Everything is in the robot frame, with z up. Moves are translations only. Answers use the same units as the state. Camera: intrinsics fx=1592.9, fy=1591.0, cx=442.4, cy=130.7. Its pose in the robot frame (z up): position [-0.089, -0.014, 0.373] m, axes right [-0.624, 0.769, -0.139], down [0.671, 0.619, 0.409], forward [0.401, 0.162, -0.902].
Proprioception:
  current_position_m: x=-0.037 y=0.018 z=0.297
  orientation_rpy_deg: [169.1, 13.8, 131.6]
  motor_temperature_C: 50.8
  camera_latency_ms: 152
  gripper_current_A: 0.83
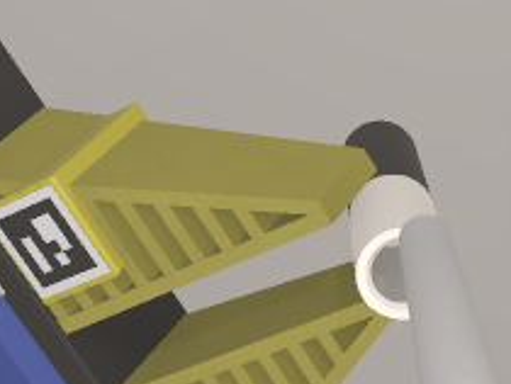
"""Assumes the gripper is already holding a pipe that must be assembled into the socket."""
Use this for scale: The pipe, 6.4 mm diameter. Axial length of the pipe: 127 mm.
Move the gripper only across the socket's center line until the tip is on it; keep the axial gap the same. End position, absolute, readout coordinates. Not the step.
x=-0.032 y=0.019 z=0.298
